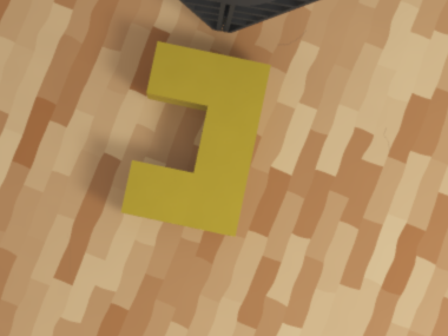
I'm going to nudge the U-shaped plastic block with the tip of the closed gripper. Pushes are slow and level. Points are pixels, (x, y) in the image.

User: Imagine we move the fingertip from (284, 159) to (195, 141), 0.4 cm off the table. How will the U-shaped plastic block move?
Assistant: It slides along with almost no turn.
